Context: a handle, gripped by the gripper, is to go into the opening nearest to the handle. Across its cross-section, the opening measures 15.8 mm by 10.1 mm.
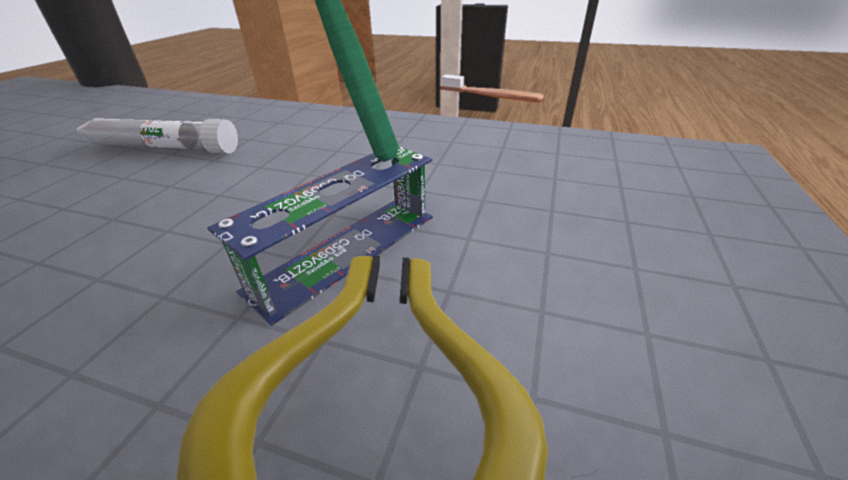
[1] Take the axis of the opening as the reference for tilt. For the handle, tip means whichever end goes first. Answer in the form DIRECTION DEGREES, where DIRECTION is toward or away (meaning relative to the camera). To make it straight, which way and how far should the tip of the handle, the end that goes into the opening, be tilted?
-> away 13

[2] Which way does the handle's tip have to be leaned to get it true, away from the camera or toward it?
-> Away

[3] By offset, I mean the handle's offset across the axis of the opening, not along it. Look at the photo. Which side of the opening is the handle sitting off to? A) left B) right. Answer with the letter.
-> B

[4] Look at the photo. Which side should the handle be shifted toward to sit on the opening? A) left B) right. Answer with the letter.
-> A

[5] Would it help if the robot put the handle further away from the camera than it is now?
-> No

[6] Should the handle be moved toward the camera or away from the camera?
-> toward the camera

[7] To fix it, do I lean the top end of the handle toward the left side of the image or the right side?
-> Right side
